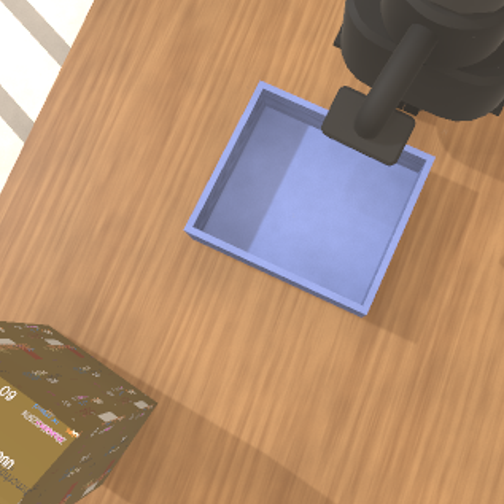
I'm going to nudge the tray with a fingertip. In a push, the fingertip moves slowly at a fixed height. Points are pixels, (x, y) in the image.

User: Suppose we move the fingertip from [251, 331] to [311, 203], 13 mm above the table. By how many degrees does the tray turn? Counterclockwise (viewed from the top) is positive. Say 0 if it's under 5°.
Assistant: 0
